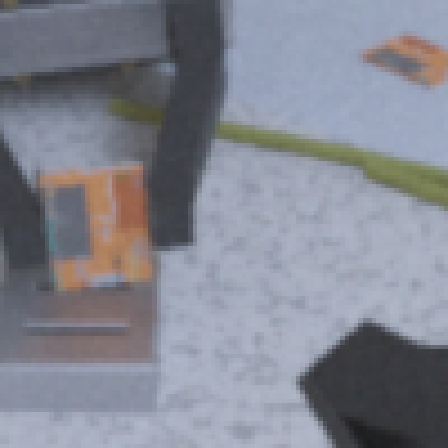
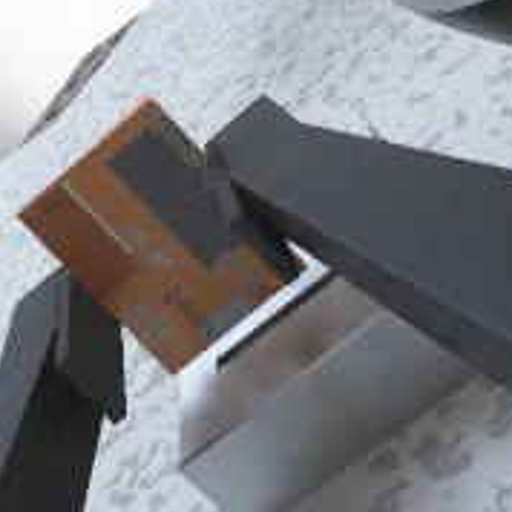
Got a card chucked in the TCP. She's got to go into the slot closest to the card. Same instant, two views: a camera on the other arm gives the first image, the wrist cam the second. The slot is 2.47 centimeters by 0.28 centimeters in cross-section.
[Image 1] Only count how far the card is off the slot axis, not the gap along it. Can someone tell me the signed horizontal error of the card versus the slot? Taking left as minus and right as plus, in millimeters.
+5.8 mm
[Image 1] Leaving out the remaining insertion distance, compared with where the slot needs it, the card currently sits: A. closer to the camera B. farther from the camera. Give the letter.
A
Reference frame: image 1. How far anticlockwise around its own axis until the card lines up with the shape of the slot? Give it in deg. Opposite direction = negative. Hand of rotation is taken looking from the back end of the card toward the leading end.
-8
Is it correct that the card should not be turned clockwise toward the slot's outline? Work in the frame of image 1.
No
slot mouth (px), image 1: (81, 286)
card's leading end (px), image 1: (104, 283)
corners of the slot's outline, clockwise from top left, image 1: (33, 283), (130, 283), (130, 289), (31, 289)
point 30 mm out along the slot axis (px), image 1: (74, 182)
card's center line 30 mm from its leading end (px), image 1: (91, 177)
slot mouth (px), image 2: (284, 311)
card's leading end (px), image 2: (239, 320)
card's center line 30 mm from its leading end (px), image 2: (91, 165)
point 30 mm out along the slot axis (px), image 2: (125, 161)
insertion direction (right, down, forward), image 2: [0.71, 0.68, 0.17]
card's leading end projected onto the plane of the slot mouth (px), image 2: (250, 330)
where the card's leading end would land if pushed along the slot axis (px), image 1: (104, 290)
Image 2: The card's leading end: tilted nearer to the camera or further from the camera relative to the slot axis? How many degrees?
further, 1 deg
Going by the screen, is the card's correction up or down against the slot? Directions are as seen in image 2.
The correction is up on the screen.
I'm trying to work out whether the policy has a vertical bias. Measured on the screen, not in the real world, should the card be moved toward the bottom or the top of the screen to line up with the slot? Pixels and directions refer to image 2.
Top
